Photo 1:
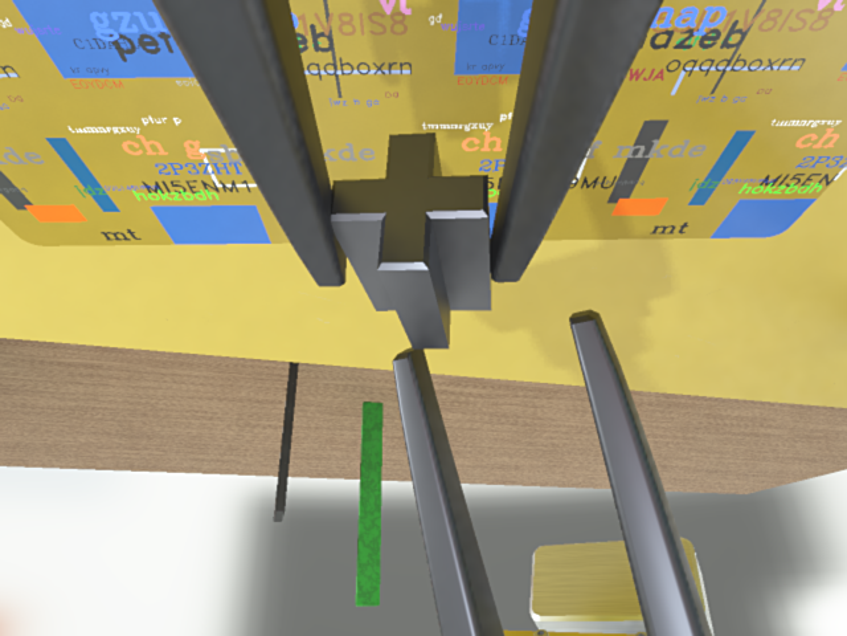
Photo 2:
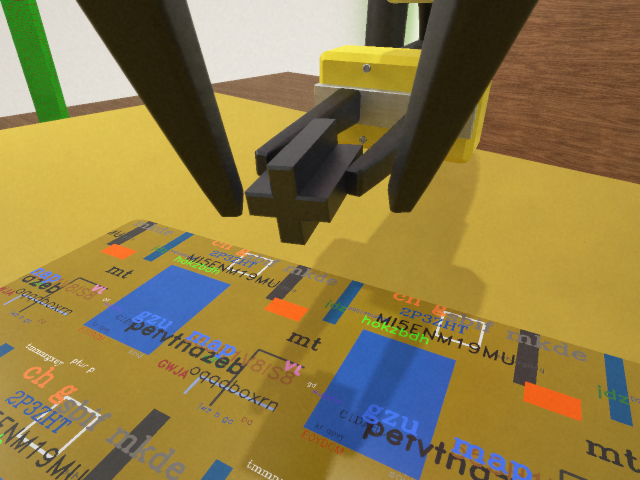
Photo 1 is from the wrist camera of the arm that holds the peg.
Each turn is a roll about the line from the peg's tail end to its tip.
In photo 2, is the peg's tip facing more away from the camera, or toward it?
toward
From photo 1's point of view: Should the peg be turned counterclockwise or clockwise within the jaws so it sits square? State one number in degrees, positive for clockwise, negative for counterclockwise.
-4
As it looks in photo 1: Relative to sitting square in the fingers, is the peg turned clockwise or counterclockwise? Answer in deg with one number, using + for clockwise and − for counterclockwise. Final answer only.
4
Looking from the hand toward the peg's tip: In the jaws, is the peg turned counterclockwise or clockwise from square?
clockwise
